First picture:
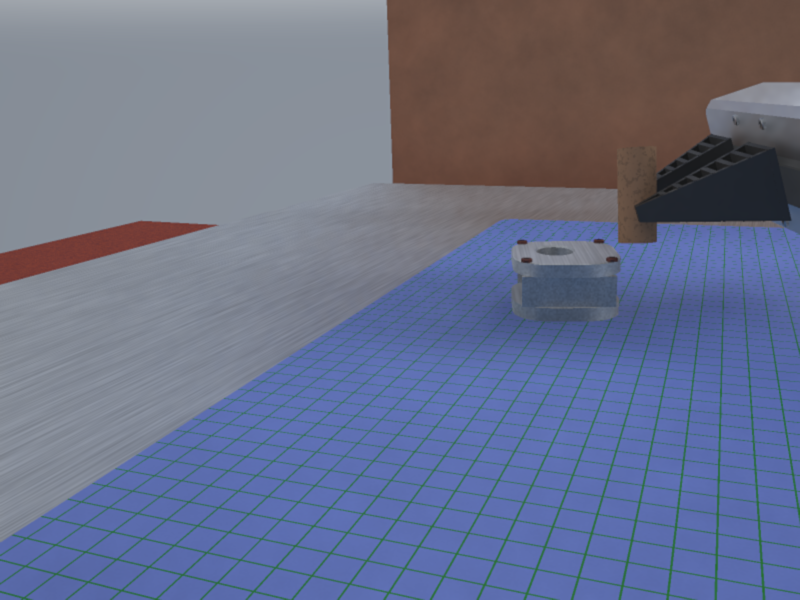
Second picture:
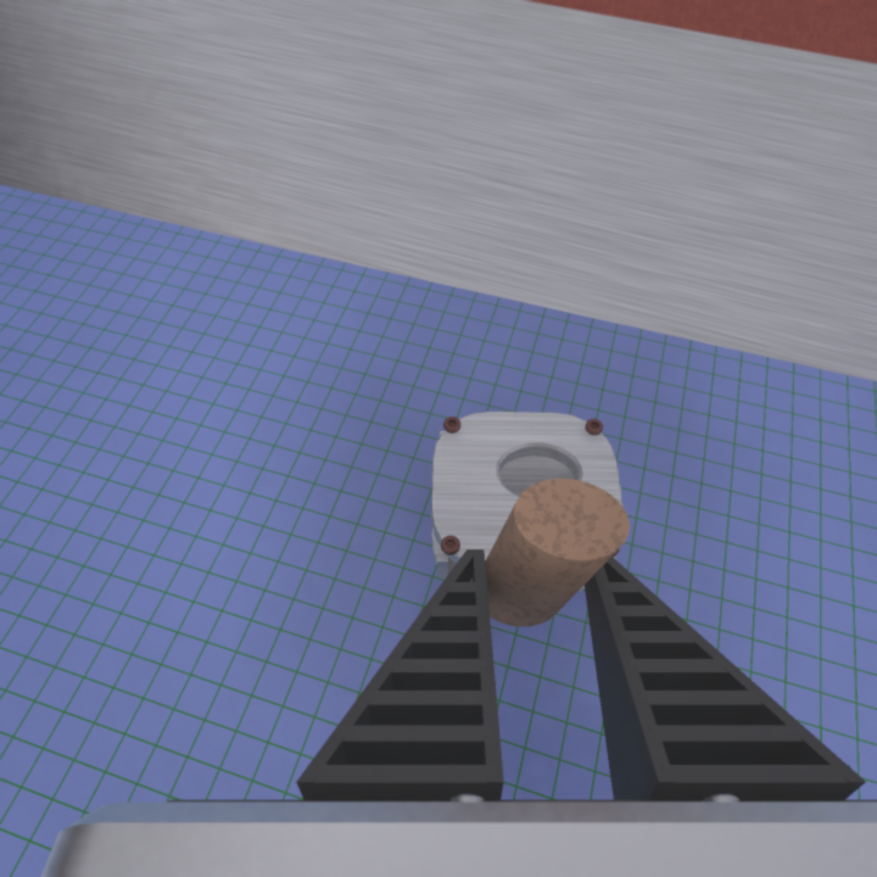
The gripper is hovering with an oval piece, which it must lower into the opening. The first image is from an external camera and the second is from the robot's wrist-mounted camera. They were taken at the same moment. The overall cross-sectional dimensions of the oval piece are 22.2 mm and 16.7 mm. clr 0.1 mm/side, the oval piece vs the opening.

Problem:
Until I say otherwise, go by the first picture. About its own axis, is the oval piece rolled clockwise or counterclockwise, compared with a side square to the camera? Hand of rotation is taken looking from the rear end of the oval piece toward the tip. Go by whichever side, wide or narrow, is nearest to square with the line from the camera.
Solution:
Counterclockwise
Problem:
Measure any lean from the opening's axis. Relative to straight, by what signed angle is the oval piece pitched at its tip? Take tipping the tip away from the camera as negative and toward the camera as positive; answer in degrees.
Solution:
+8°
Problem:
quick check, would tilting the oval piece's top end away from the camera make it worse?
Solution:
yes
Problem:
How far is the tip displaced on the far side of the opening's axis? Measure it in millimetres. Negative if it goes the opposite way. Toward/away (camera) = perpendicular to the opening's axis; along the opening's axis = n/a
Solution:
-2.7
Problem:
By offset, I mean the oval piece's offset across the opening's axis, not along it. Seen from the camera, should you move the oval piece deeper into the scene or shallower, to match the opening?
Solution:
Deeper
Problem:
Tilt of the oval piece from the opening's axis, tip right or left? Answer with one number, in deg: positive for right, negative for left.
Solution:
3
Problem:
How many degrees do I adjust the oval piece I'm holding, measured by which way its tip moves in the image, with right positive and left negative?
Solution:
-3°
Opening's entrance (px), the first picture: [554, 250]
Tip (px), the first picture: [637, 242]
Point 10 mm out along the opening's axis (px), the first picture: [555, 229]
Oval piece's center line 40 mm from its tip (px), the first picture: [636, 153]
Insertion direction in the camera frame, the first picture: [0.03, 0.96, 0.26]
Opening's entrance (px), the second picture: [539, 471]
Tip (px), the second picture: [518, 592]
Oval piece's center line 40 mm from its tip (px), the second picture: [568, 522]
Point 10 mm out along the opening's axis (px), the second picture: [544, 453]
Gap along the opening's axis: 5.0 mm
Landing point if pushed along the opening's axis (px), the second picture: [516, 598]
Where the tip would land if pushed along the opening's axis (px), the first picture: [636, 252]
